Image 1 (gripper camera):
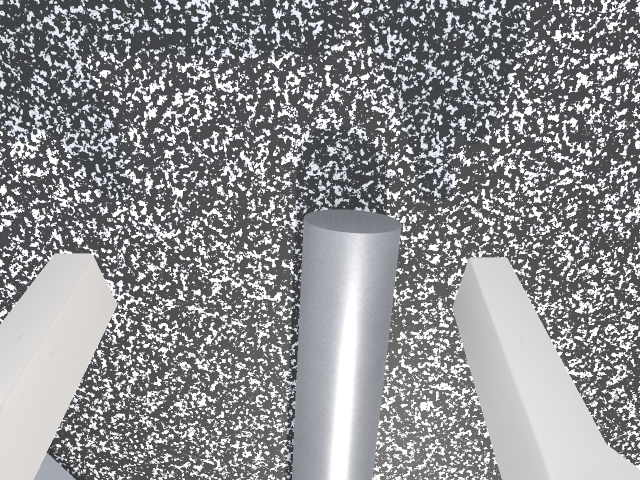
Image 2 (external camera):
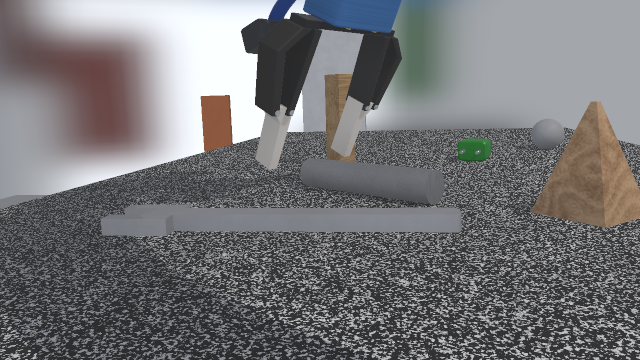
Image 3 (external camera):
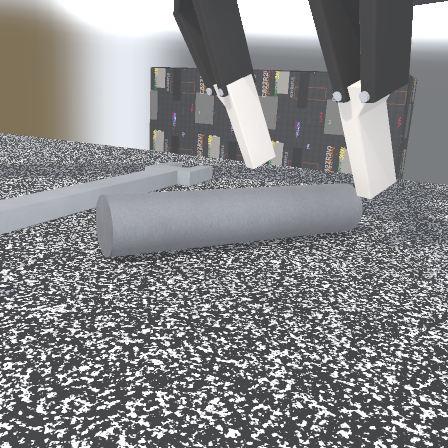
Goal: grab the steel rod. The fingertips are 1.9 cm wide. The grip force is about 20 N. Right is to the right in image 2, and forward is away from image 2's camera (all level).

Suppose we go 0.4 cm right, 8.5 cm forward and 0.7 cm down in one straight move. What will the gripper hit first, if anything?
Nothing
